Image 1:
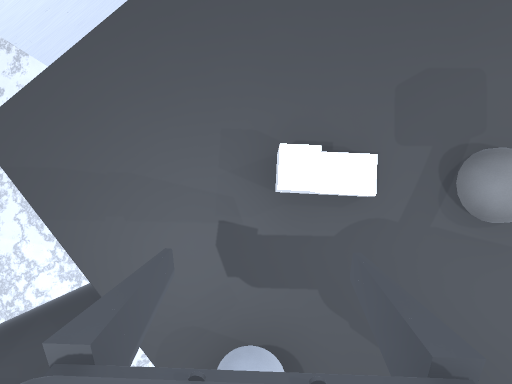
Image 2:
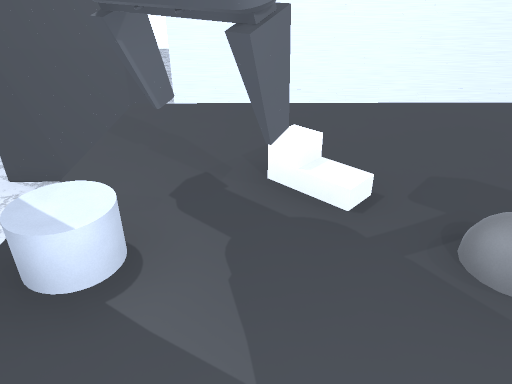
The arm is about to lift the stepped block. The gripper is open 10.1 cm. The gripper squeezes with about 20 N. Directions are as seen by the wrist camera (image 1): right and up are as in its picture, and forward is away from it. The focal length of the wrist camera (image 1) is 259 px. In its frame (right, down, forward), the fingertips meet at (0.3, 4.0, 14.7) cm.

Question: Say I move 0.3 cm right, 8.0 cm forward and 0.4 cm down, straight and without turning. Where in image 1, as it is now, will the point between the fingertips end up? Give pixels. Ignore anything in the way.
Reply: (262, 242)

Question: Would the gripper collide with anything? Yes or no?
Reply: Yes

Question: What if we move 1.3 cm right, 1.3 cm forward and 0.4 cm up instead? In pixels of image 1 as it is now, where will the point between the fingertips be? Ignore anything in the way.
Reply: (282, 250)

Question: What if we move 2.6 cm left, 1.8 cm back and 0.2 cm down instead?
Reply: (210, 277)

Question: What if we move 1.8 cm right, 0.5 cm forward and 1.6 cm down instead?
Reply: (292, 288)
